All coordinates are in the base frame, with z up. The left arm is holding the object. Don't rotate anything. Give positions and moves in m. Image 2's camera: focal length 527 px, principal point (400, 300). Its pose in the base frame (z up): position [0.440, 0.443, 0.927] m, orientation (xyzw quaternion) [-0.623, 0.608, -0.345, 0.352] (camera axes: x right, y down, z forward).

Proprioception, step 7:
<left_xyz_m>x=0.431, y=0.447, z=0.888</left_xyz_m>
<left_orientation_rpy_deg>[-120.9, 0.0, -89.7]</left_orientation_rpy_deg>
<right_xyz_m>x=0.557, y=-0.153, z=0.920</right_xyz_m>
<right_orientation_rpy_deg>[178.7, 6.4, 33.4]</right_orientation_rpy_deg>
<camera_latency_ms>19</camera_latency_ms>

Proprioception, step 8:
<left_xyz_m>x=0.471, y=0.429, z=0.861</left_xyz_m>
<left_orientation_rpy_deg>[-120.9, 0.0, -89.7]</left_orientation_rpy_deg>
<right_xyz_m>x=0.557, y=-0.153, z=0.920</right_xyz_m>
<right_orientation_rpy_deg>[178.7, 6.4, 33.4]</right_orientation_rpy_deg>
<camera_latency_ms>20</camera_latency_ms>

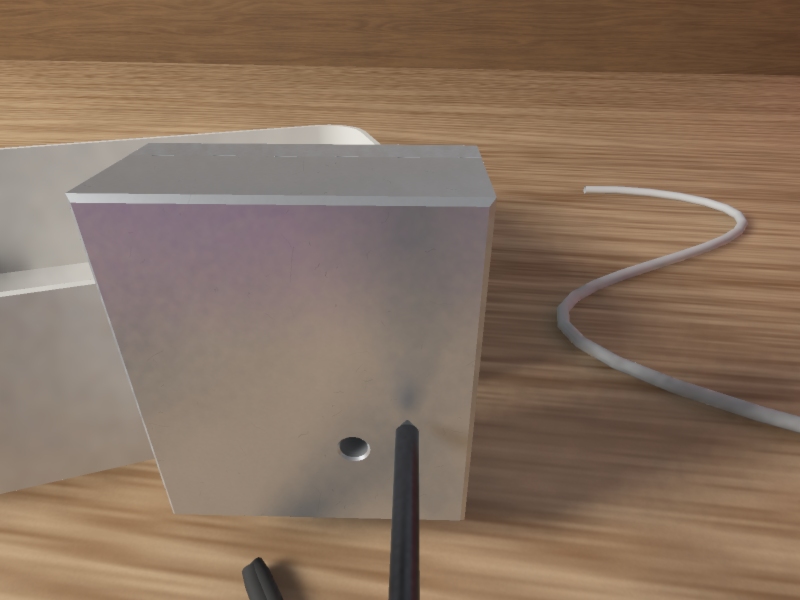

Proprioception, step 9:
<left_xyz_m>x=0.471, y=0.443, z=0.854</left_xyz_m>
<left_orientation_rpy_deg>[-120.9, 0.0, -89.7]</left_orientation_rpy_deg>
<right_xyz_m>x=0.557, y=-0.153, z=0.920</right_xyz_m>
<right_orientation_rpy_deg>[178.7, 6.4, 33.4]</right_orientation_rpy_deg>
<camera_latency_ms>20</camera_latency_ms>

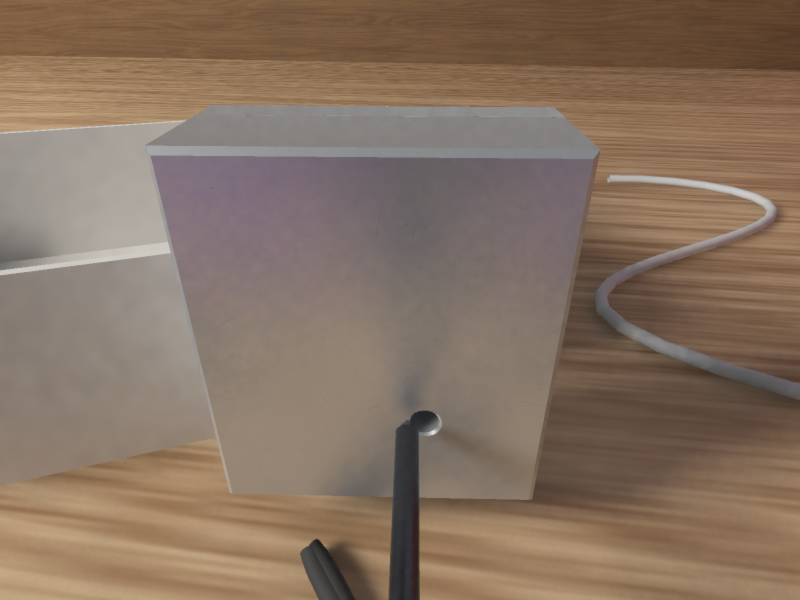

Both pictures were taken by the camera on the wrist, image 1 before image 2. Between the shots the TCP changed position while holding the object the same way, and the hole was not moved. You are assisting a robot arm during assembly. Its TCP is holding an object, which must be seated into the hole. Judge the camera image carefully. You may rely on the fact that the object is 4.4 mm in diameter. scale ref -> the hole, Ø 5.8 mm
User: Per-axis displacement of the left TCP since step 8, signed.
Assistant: x=0.000, y=0.014, z=-0.007

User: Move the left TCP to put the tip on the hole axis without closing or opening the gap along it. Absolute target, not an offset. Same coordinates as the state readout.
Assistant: x=0.471, y=0.440, z=0.852
